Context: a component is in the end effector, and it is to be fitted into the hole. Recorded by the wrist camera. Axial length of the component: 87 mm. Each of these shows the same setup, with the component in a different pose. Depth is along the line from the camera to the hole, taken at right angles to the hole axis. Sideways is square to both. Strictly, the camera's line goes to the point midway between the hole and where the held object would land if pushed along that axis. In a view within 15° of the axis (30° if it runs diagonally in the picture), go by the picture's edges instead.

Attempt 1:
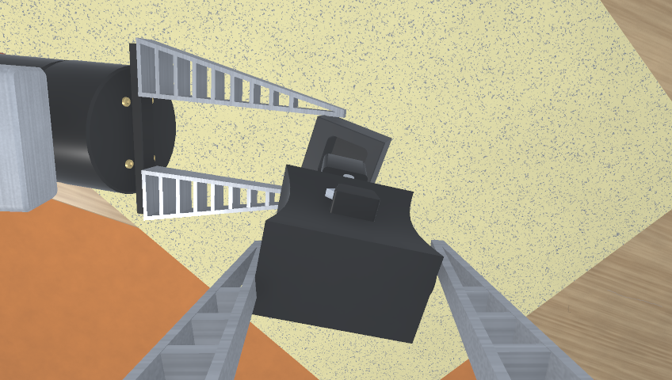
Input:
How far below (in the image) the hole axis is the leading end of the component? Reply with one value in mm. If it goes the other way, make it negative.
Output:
4.2
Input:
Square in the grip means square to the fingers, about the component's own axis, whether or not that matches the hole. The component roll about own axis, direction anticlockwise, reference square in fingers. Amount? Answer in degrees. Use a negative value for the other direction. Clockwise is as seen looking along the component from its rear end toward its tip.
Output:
-13
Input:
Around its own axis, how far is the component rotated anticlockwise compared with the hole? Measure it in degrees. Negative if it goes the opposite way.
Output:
5
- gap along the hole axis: 12.0 mm

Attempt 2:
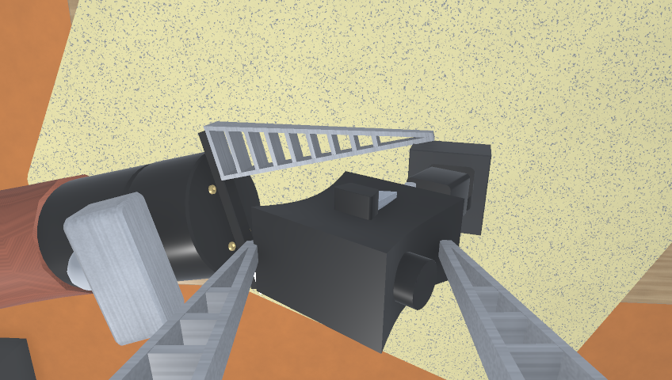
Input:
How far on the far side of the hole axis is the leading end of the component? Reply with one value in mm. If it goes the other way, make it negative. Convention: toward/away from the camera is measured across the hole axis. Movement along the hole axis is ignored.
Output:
-2.3
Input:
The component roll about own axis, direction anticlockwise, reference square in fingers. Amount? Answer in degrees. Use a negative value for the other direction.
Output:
-1
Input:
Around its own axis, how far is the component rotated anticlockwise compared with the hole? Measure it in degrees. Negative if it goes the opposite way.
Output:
0
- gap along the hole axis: 10.3 mm

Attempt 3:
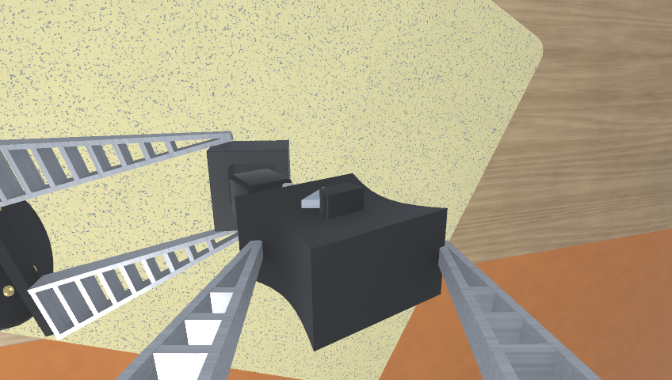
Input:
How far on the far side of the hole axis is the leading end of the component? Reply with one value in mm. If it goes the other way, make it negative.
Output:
0.0
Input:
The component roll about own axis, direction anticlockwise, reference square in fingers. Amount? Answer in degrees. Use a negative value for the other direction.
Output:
0
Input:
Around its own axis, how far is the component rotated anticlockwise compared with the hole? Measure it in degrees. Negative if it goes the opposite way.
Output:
0
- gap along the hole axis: 7.4 mm

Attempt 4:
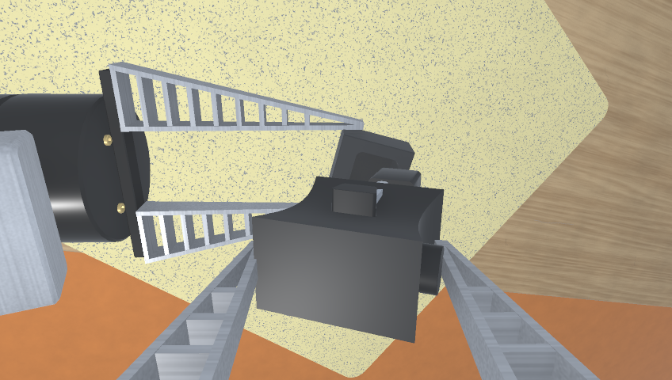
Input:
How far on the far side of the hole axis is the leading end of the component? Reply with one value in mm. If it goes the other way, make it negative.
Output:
4.3
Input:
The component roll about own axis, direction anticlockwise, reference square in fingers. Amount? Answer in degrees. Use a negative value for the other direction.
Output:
-1
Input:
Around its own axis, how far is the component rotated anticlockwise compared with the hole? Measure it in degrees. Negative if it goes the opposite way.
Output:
15
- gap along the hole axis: 14.5 mm

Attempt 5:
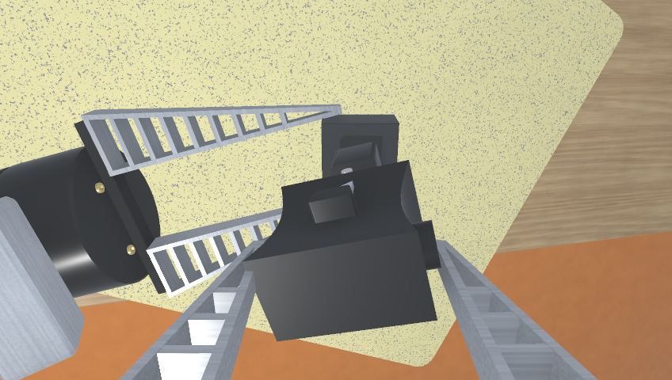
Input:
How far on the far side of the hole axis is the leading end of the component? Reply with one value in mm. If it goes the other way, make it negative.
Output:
0.8
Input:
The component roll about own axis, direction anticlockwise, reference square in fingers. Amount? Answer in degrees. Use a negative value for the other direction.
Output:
15
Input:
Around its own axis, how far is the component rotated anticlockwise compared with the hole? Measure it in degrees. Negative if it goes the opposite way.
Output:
15
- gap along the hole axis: 5.8 mm

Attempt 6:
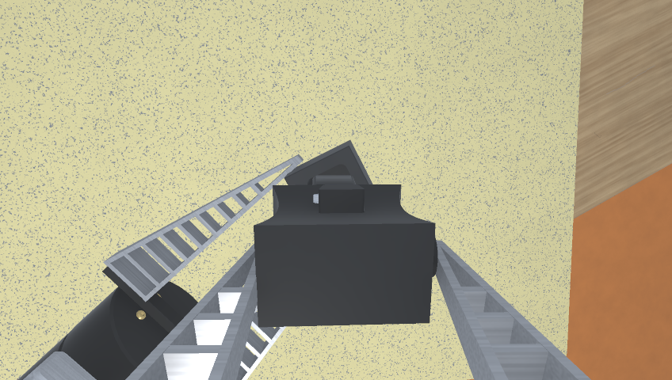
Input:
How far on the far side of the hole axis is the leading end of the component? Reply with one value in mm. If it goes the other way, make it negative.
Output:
0.0
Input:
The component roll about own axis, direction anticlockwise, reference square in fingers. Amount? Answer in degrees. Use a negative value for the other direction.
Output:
0
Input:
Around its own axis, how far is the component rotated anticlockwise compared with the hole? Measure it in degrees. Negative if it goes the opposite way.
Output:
-27
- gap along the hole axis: 7.6 mm

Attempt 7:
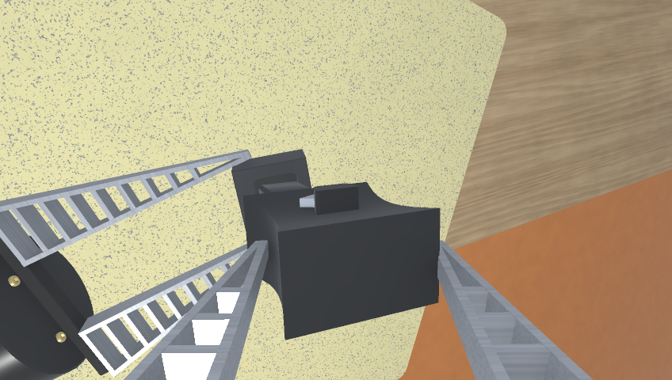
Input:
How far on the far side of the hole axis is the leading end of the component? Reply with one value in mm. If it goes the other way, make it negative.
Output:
-0.4
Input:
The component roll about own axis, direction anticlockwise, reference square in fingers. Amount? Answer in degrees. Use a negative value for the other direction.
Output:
2
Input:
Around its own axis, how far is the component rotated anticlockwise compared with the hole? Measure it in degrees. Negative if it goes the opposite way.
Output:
-8
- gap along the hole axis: 11.2 mm

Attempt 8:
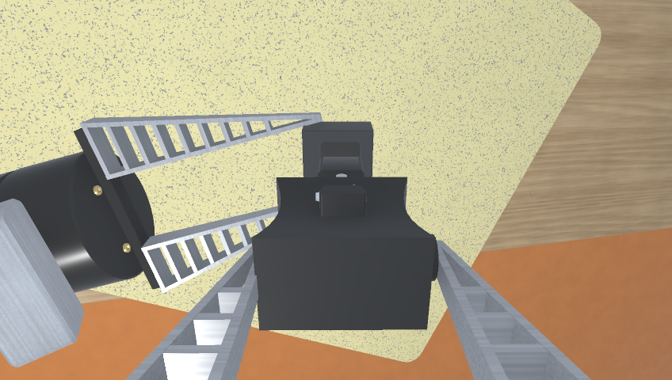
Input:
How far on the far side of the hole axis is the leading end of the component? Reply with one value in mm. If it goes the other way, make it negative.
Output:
0.0
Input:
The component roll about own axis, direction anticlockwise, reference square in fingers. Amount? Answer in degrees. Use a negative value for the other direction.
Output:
0
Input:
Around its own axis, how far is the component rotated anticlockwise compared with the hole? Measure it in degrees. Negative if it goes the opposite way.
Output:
0
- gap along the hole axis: 20.3 mm
